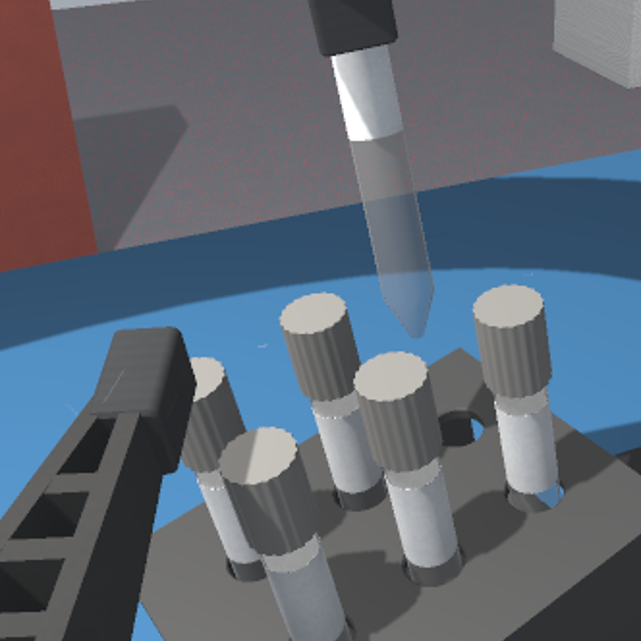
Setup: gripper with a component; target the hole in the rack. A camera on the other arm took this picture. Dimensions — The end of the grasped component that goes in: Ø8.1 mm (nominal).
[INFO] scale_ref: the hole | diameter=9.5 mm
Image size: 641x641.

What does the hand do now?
Tilt the component's rear end 15 degrees to the near side, pivoting on its tip. Shift the component 3.5 mm right and 5.8 mm to the far side. Then slide it straight in.
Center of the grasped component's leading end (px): (417, 335)
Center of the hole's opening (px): (457, 426)
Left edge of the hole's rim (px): (431, 432)
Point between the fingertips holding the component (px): (350, 16)
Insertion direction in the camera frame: [0.17, 0.82, 0.55]
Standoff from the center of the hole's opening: 26.0 mm
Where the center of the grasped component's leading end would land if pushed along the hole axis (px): (442, 453)
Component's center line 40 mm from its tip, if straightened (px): (369, 108)
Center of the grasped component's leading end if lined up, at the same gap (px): (434, 310)
